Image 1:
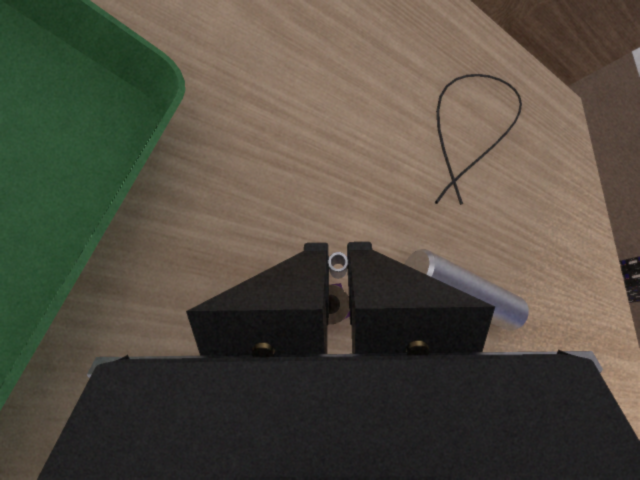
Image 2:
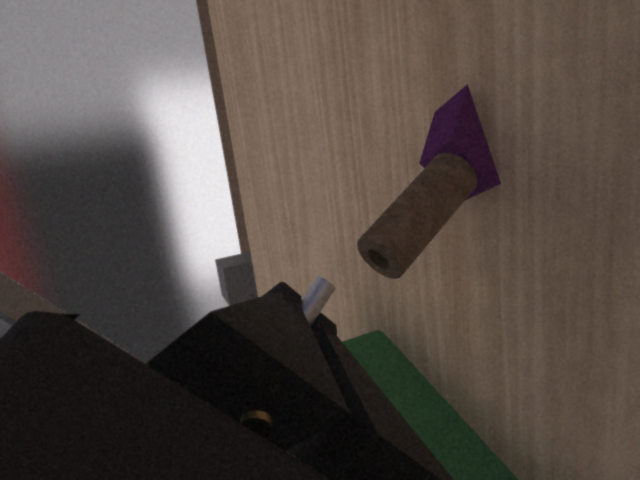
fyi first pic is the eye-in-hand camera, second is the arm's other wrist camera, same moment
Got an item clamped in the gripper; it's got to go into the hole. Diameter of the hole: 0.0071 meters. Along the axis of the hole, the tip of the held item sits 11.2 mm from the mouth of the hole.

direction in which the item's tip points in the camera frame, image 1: [0.03, 0.18, 0.98]
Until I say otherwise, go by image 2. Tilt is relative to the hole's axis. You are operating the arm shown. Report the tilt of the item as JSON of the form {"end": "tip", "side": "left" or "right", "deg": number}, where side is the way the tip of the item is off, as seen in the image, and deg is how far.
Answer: {"end": "tip", "side": "left", "deg": 8}
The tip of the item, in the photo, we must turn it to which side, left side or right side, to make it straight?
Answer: right
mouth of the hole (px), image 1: (330, 304)
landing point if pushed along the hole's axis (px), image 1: (333, 273)
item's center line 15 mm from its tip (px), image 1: (338, 264)
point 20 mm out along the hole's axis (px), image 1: (339, 301)
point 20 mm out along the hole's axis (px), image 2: (329, 315)
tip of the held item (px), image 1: (338, 270)
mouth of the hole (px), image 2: (378, 259)
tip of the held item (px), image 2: (326, 282)
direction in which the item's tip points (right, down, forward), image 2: [0.54, -0.78, 0.32]
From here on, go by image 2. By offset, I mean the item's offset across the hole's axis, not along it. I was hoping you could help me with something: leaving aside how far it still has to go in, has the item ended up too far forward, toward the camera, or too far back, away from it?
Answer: back
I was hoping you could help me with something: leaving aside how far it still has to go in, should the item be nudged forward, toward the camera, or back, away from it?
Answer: forward
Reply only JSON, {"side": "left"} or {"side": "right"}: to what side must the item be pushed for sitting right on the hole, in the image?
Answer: {"side": "right"}
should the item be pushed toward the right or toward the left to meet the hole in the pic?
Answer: toward the right
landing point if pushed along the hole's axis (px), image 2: (351, 255)
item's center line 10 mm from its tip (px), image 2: (305, 313)
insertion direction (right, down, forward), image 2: [0.65, -0.66, 0.38]
